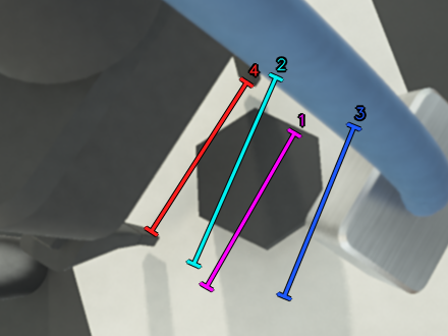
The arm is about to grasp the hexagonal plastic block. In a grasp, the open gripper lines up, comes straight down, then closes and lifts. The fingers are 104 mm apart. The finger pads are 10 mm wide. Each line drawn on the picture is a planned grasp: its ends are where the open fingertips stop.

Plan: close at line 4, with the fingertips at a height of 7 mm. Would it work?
No.
